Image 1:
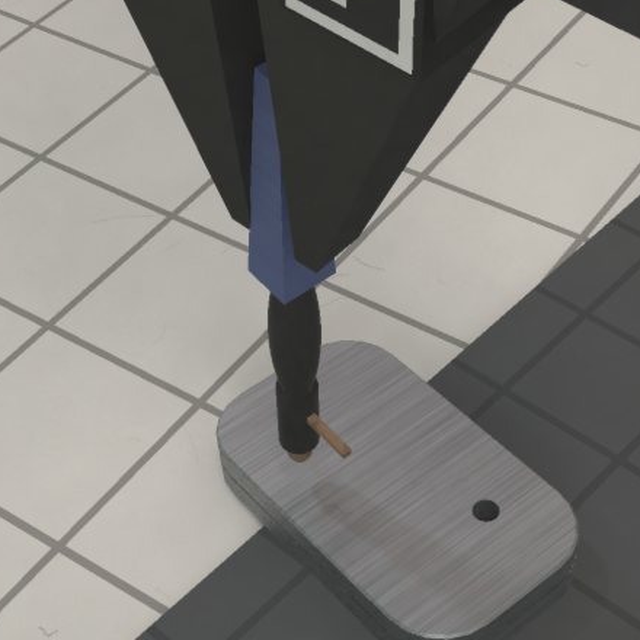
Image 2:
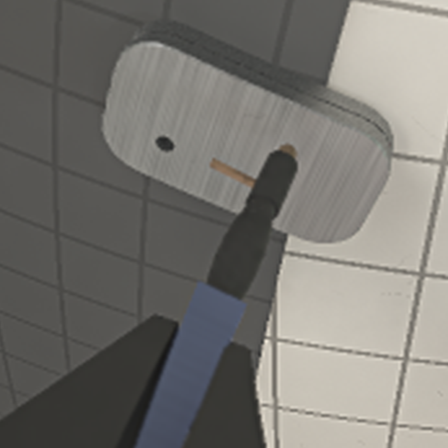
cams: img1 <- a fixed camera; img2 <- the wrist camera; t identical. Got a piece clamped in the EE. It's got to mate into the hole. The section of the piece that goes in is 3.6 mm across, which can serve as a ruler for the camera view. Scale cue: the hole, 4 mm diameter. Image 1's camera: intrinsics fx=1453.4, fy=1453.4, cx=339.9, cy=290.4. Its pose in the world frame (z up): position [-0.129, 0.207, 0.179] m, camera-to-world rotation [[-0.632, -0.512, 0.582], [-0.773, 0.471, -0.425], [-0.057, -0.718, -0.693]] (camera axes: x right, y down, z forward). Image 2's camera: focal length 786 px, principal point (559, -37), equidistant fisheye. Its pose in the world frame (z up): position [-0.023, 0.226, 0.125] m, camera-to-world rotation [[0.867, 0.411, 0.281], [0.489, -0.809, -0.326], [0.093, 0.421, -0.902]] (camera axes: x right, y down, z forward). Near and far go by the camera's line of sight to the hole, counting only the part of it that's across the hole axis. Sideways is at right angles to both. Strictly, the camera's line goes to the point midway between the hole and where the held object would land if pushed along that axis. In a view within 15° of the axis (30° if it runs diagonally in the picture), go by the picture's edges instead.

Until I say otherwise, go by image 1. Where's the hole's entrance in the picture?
(485, 510)

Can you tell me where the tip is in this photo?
(300, 455)

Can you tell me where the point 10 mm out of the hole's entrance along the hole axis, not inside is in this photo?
(486, 467)

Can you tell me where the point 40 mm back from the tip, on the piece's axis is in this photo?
(292, 274)

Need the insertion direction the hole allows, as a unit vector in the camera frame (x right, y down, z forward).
[0.06, 0.72, 0.69]

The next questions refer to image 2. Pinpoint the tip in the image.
(289, 149)

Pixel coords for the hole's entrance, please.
(164, 144)

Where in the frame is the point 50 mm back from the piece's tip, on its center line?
(195, 358)

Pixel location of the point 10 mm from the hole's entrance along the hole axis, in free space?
(148, 176)

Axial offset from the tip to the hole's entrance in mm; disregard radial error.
5.2 mm

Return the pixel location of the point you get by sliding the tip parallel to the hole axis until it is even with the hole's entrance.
(294, 132)

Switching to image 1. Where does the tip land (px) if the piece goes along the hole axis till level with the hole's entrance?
(302, 477)

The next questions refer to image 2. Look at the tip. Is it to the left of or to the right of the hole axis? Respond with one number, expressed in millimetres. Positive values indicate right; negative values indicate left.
22.3

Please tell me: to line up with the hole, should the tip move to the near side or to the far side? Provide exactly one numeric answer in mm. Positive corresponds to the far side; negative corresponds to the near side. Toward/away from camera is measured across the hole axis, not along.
16.7

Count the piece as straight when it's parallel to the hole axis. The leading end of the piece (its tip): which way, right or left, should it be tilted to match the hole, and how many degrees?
Left, 6°

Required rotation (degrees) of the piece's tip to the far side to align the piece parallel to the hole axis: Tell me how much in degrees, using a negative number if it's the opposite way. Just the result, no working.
-1
